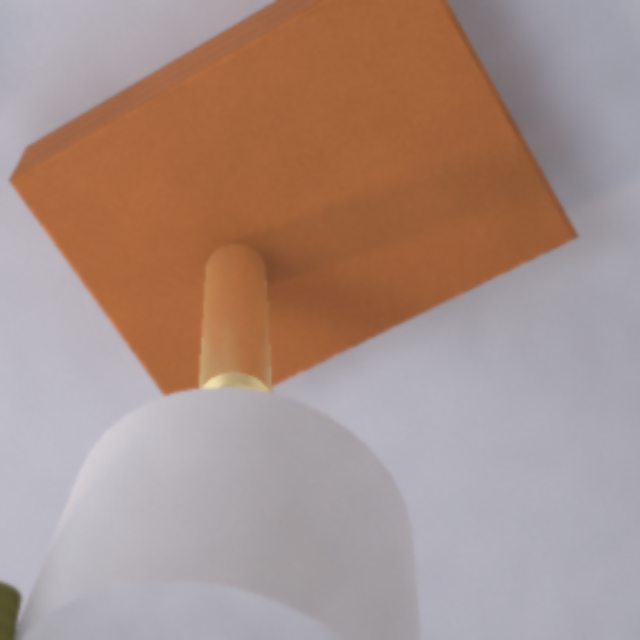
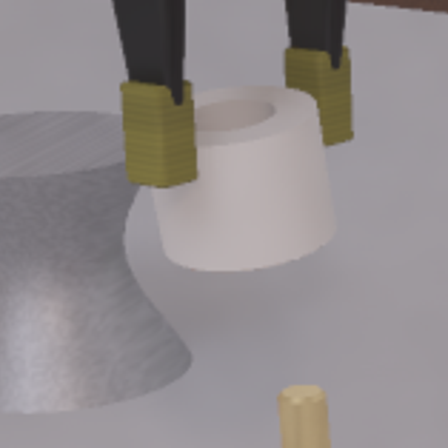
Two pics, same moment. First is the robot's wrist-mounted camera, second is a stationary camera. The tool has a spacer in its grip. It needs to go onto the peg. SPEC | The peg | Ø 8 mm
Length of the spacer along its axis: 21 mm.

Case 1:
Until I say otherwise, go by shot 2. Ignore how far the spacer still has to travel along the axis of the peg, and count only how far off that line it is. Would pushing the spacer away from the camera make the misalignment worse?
Yes

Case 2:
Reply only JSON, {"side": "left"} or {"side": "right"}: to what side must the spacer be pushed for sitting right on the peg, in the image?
{"side": "right"}

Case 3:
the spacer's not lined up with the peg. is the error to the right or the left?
to the left

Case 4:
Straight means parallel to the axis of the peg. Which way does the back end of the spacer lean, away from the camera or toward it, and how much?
Toward the camera, 5 degrees.

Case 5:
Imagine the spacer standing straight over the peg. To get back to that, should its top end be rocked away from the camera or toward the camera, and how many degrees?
Away from the camera, 5 degrees.

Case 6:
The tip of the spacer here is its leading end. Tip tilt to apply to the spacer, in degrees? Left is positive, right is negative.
+5°

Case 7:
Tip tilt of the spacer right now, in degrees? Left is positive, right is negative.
-5°

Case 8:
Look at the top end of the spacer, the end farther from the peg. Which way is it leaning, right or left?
Left
